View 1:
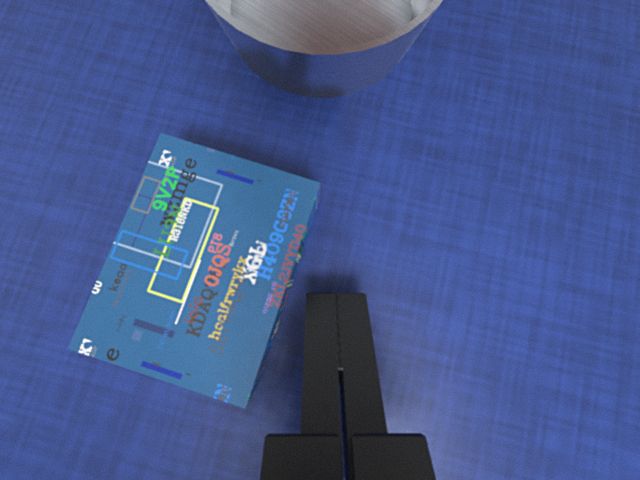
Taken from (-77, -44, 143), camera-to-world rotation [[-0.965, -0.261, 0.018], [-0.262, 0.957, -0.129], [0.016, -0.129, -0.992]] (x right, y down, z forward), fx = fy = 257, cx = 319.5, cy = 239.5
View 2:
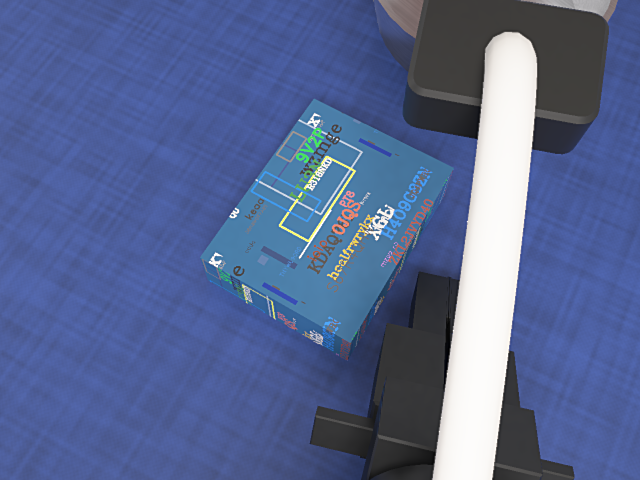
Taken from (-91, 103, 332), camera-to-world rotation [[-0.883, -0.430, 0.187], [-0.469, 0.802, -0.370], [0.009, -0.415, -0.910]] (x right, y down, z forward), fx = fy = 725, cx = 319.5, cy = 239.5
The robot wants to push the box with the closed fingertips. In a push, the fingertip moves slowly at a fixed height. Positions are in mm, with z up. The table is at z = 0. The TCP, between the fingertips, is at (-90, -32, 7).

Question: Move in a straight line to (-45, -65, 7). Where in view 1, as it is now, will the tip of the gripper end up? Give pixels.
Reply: (268, 219)

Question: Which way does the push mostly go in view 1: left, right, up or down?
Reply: up

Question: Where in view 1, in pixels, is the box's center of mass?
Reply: (213, 262)

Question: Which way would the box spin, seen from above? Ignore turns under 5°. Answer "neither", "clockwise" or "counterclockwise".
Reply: counterclockwise

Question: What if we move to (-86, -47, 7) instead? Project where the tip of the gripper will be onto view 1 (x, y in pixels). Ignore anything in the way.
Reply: (335, 270)

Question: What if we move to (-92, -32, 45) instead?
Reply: (348, 313)

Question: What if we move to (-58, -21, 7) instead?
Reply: (269, 307)
